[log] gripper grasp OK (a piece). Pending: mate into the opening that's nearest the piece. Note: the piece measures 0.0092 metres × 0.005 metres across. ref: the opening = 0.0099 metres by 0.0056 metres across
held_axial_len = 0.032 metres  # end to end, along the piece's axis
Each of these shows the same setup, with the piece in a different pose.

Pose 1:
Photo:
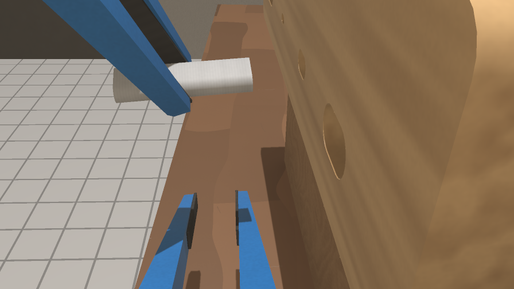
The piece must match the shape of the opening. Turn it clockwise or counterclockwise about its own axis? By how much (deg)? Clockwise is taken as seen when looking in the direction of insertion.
24° counterclockwise
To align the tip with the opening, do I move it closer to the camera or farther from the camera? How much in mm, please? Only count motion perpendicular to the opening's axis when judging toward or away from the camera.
3 mm closer
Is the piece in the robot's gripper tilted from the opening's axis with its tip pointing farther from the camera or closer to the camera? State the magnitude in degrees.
1° farther
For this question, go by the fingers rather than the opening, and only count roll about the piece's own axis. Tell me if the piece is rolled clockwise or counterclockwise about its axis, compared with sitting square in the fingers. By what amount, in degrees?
3° clockwise
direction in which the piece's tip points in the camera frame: [0.99, -0.09, 0.09]

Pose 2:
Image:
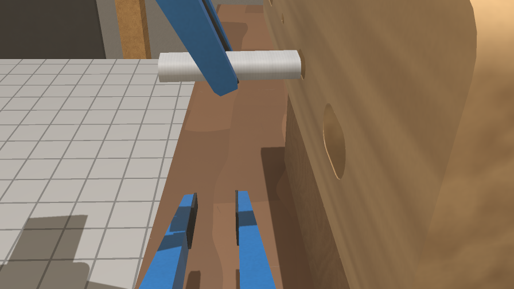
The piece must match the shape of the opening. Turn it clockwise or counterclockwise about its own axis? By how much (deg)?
0°
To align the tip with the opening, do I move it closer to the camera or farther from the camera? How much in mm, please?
0 mm
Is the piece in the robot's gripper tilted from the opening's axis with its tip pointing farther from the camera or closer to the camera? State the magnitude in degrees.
0°
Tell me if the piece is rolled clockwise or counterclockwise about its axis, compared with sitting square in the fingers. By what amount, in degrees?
0°
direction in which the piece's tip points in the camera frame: [1.00, -0.04, 0.08]

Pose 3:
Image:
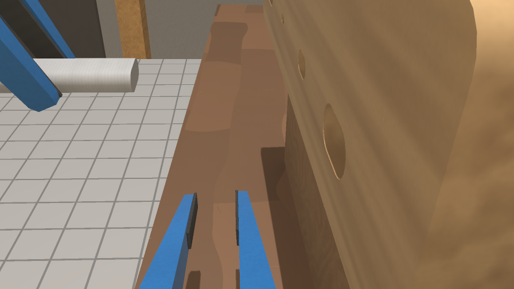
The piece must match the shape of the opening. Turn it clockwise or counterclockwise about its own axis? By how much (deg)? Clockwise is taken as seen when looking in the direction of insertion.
6° counterclockwise
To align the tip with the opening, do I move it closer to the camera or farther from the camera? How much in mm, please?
9 mm farther
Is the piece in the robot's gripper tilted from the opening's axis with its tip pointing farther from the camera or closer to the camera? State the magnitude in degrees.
2° closer
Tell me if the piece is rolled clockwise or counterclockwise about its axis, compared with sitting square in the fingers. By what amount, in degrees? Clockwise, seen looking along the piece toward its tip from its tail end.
0°
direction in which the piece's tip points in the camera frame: [1.00, -0.01, 0.05]

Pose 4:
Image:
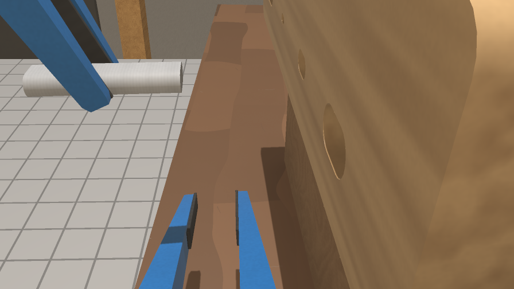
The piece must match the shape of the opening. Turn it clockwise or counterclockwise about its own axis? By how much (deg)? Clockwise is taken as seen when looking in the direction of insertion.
0°
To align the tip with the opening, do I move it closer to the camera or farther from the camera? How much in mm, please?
6 mm farther
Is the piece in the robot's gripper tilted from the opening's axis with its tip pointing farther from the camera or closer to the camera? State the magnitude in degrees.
0°
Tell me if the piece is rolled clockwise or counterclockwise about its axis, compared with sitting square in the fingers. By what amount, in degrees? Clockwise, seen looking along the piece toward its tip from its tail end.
0°
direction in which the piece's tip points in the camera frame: [1.00, -0.04, 0.08]

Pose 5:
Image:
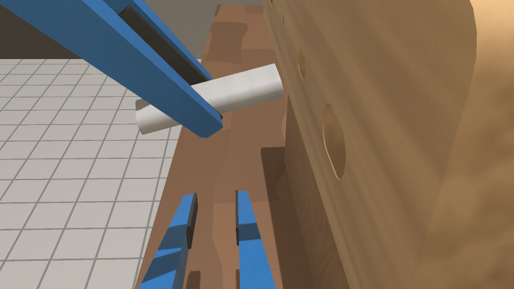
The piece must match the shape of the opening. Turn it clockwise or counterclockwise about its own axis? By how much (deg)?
13° counterclockwise
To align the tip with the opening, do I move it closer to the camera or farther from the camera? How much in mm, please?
7 mm farther
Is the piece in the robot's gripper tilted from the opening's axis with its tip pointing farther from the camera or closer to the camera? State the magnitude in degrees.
2° closer
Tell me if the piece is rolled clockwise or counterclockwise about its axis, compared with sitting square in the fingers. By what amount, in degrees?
0°
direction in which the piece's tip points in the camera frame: [0.97, -0.26, 0.01]

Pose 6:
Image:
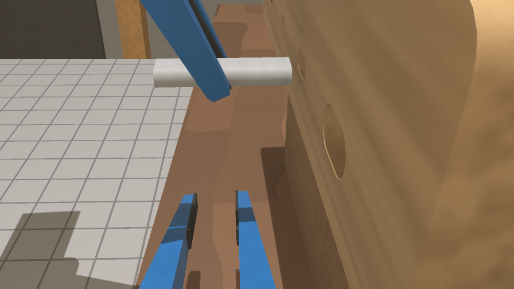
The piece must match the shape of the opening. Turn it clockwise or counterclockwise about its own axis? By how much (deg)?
0°
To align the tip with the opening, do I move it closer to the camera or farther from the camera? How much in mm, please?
3 mm closer
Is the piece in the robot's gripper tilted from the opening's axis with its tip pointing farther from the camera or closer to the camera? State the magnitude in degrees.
1° closer
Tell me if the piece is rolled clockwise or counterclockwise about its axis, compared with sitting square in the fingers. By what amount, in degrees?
0°
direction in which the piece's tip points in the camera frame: [1.00, -0.02, 0.06]

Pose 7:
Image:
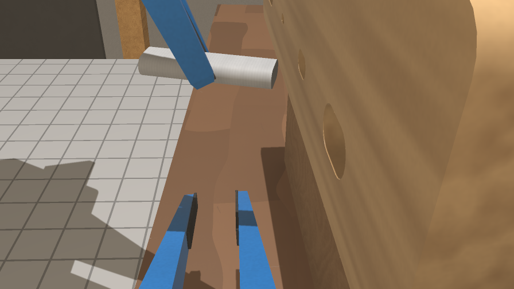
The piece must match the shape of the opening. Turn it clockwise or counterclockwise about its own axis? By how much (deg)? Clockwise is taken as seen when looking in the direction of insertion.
4° counterclockwise
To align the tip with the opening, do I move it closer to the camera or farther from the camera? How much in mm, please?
1 mm farther
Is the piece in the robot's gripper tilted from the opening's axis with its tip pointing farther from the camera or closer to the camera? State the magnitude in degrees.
16° closer
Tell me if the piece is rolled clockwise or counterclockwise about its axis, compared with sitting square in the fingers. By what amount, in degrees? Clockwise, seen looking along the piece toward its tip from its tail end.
19° clockwise
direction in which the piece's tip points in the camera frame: [0.98, 0.13, -0.17]

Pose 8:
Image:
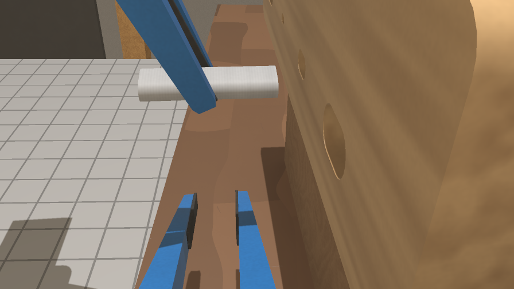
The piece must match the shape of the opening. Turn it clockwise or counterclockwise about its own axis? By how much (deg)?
12° counterclockwise
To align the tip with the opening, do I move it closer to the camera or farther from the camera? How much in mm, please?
2 mm closer
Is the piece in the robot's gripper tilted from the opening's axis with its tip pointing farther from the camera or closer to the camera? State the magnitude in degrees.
0°
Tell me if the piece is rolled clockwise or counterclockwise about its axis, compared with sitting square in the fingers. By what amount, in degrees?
12° clockwise
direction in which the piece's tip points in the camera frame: [1.00, -0.04, 0.08]
